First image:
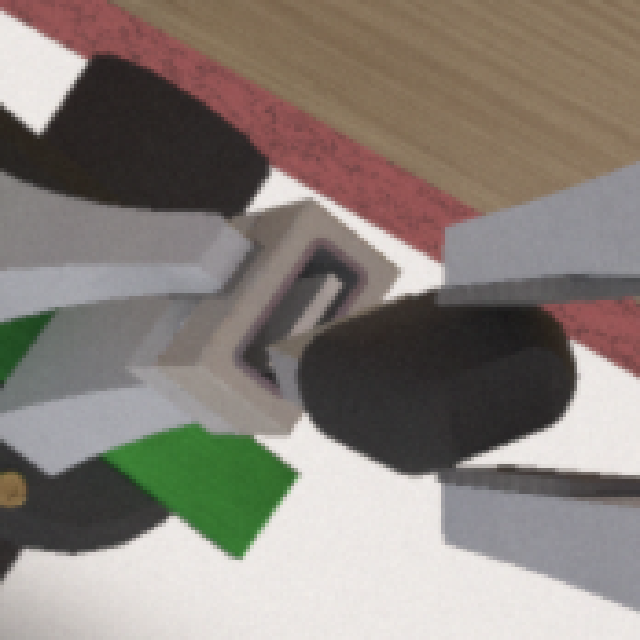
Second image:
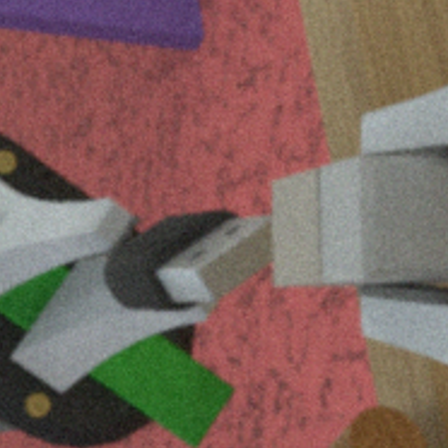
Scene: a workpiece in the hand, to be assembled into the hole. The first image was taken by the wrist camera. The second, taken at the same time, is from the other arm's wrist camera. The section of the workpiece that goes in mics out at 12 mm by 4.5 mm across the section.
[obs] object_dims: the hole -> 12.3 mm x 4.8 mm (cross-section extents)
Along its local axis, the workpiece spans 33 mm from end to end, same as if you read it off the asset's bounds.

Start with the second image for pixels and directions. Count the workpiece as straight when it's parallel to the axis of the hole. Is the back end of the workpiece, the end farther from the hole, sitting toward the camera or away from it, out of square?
Toward the camera
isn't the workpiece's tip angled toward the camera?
no
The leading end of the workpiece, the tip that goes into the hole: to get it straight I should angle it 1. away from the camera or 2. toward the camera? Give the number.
2
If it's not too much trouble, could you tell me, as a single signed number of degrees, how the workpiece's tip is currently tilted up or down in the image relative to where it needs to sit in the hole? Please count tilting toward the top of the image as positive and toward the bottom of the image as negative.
-3°
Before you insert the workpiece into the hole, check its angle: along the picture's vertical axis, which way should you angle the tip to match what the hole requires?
Up
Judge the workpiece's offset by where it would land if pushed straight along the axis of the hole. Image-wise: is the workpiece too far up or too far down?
Too far down
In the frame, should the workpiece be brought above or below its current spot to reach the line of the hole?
Above
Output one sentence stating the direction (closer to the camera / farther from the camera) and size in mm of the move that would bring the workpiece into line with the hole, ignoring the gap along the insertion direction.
Move it 5 mm farther from the camera.
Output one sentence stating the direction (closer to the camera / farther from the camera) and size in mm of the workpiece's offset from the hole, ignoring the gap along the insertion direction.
The workpiece is 5 mm closer to the camera.
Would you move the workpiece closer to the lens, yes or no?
No
